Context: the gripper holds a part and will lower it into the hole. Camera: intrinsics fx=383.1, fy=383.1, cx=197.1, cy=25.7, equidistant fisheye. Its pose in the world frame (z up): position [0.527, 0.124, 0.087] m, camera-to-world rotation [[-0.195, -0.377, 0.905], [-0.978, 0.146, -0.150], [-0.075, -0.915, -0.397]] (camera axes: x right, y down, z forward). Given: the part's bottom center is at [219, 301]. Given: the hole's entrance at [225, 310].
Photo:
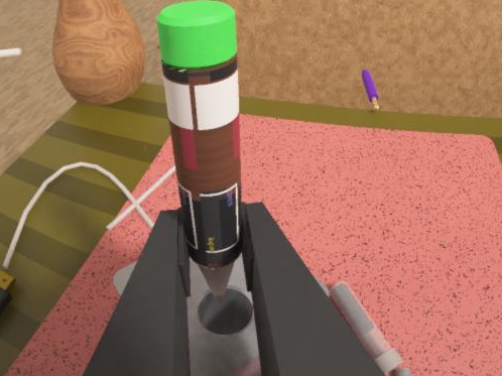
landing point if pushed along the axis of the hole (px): [220, 310]

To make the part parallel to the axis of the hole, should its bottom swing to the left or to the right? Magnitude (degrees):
0.0°

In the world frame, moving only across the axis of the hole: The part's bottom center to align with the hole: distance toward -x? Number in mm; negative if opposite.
0
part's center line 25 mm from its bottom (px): [215, 256]
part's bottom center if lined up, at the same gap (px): [224, 301]

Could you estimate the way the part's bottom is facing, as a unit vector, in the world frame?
[-0.10, 0.02, -0.99]

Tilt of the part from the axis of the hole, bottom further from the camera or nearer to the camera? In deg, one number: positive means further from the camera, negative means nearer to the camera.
-5.9
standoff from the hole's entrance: 7 mm

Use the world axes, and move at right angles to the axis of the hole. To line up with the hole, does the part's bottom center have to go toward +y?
no
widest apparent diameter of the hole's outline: 56 px
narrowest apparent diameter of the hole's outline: 46 px

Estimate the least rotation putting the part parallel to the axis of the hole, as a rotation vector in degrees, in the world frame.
[-1, -6, 0]
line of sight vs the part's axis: 31.1°
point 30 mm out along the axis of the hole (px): [222, 267]

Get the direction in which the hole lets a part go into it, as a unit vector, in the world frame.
[0.00, 0.00, -1.00]

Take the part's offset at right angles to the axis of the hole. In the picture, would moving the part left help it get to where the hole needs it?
No

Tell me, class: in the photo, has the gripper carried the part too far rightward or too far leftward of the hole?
It has carried it too far leftward.

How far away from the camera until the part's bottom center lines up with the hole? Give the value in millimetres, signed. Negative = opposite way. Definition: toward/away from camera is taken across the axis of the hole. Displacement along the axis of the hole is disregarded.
0
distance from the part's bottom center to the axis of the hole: 2 mm
